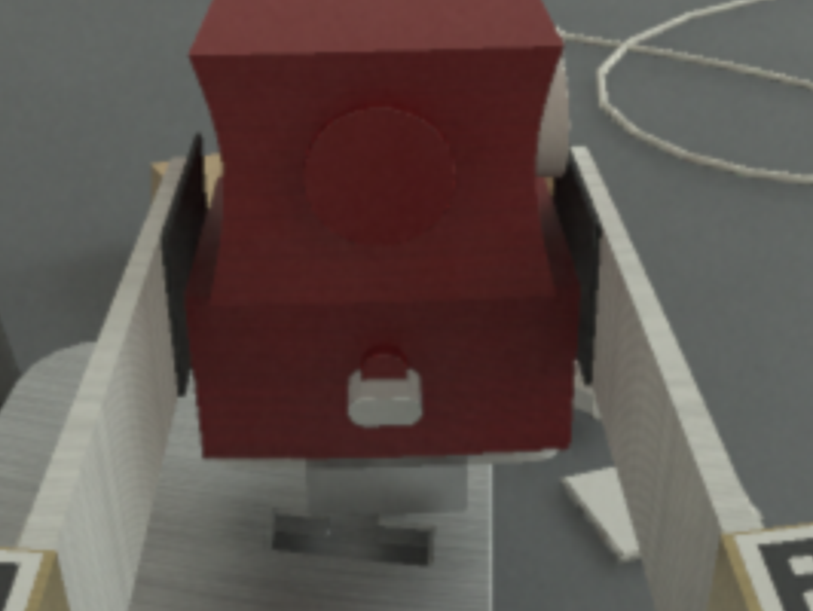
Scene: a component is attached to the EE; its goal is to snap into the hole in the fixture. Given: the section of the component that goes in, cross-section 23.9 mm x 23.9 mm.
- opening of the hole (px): [355, 505]
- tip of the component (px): [386, 469]
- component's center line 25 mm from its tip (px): [383, 339]
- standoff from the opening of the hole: 4 mm
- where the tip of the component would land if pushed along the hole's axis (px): [384, 490]
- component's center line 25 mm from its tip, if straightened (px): [399, 340]

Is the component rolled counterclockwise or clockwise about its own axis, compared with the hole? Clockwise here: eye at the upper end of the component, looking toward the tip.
counterclockwise

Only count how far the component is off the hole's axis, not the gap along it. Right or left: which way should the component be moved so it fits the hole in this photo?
left

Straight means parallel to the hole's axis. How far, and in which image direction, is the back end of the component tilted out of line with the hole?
6° to the left

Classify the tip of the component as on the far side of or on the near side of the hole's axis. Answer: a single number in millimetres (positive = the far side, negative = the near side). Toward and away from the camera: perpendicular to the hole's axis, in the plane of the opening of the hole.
5

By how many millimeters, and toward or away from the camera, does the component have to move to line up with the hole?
5 mm toward the camera.
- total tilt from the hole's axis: 6°
